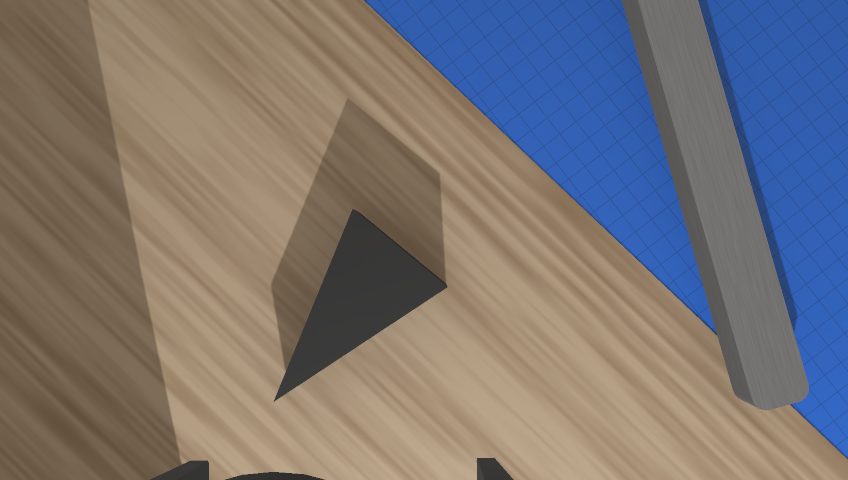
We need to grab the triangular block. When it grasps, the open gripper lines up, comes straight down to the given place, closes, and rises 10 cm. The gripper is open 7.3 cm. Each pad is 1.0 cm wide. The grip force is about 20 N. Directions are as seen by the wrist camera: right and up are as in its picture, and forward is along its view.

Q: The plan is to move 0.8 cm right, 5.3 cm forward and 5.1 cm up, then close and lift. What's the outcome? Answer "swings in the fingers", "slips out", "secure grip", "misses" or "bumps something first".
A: misses

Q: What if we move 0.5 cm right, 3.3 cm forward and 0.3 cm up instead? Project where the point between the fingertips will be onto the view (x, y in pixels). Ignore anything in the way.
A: [372, 424]

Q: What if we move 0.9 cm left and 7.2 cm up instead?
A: [308, 211]
